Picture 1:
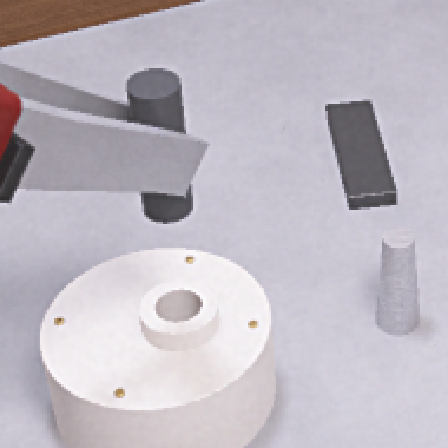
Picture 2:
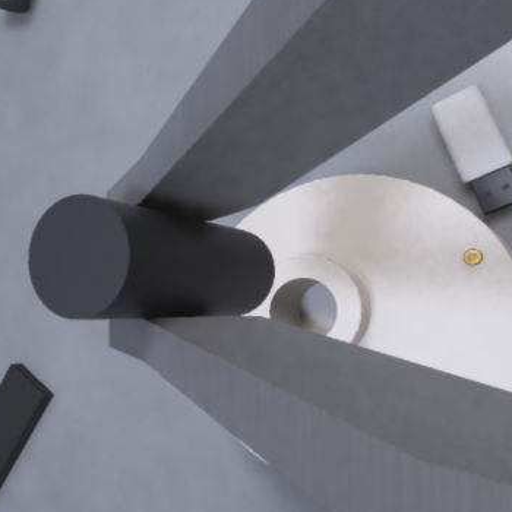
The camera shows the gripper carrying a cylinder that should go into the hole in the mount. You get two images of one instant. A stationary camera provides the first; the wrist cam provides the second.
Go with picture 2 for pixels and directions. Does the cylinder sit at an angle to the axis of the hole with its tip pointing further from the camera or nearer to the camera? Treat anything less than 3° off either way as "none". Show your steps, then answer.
Tip at (231, 272)
50 mm back along its center line: (116, 261)
If it were straight, that would be at (117, 261)
The difference has a component of 1.0 px further from the camera
At about 4.71 px/mm, that's 1.0 / 4.71 = 0.2 mm
Its back end leans asin(0.2 / 50) = 0° that way
So: none
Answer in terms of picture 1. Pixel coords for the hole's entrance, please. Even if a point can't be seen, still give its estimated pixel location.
(178, 305)
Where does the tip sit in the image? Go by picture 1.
(168, 207)
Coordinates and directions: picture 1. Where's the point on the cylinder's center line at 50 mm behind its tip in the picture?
(156, 109)
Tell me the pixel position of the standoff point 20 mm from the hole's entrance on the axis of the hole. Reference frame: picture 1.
(174, 272)
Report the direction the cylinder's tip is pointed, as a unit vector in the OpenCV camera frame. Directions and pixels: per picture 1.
[-0.04, 0.78, 0.62]
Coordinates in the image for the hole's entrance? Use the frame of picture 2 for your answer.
(302, 311)
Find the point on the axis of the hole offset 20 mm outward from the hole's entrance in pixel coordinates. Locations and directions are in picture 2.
(280, 311)
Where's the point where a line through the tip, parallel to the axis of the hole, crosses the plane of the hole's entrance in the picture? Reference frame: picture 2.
(318, 282)
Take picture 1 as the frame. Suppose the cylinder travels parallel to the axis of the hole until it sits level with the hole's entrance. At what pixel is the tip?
(182, 321)
